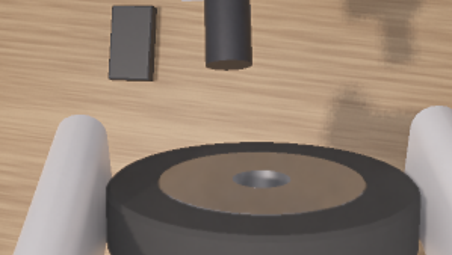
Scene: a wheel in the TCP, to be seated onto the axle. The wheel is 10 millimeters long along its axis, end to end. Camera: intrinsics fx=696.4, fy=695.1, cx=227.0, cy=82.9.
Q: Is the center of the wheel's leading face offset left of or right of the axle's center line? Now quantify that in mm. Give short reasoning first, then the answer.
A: Leading end at (261, 178), axle at (229, 65)
Gap along the axis ≈ 24.1 mm
Pushed straight on, it lands at (256, 49)
Its miss has a component of 28.2 px right
Scale that way ≈ 5.09 px/mm
Offset = 28.2 / 5.09 = 5.5 mm
Answer: Right, 5.5 mm
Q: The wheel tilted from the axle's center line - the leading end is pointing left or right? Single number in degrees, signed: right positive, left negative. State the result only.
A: 2
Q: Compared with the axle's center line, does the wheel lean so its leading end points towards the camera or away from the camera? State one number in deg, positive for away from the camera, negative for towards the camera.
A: -21
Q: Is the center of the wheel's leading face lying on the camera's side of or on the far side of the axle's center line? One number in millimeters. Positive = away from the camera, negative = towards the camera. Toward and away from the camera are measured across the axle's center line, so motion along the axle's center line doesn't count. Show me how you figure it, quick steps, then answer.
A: Leading end at (261, 178), axle at (229, 65)
Gap along the axis ≈ 24.1 mm
Pushed straight on, it lands at (256, 49)
Its miss has a component of 15.0 px towards the camera
Scale that way ≈ 1.2 px/mm
Offset = 15.0 / 1.2 = 12.5 mm
Answer: -12.5
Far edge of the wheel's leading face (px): (259, 141)
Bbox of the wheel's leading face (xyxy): [106, 141, 420, 237]
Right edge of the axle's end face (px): (252, 64)
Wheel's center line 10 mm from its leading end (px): (261, 231)
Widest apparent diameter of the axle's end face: 47 px
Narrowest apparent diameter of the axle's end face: 11 px
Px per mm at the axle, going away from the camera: 1.1
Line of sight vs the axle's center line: 77°
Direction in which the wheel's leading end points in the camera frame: [0.00, -0.99, -0.16]
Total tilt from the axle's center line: 21°
